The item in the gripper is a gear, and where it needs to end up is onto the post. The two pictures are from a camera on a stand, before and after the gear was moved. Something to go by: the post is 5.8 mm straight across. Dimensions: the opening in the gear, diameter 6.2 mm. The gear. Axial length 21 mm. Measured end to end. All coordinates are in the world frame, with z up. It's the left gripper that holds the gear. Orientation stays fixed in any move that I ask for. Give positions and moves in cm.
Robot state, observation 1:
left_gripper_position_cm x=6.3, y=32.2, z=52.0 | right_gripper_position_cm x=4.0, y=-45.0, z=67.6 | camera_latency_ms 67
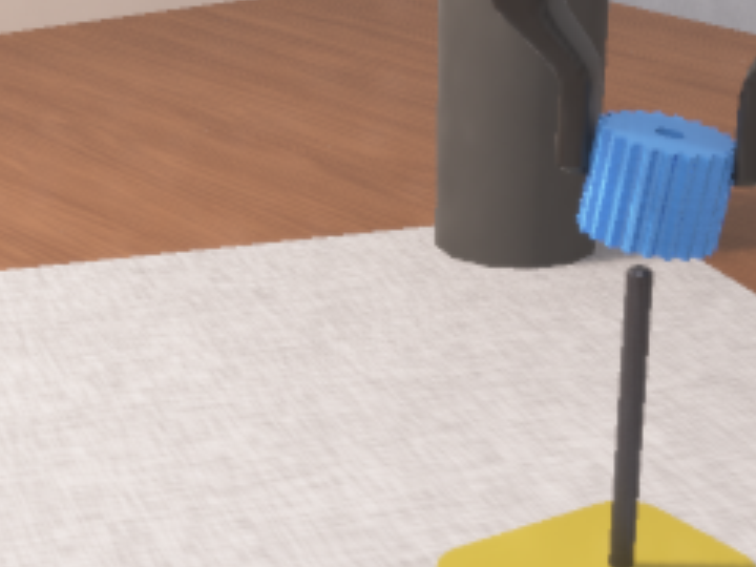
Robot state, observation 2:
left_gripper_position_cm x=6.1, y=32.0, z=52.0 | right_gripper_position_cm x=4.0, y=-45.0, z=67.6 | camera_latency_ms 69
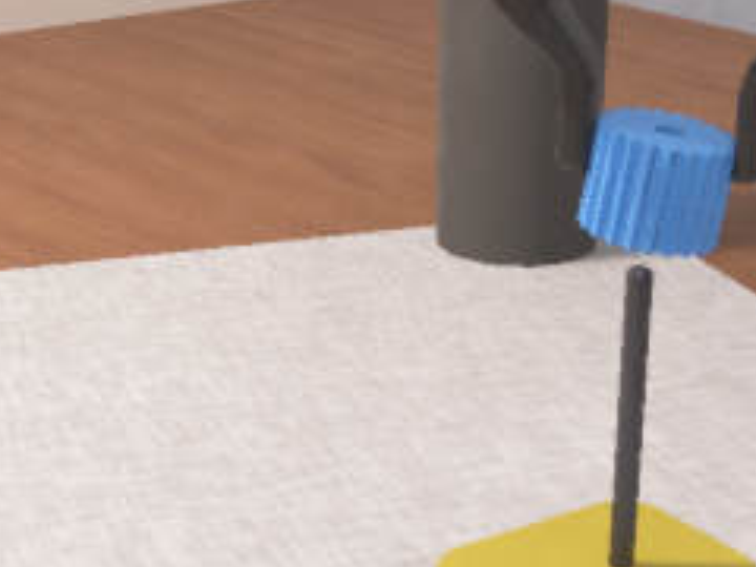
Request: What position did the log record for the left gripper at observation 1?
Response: x=6.3, y=32.2, z=52.0
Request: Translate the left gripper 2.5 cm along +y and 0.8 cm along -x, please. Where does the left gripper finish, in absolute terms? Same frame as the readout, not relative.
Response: x=5.3, y=34.5, z=52.0
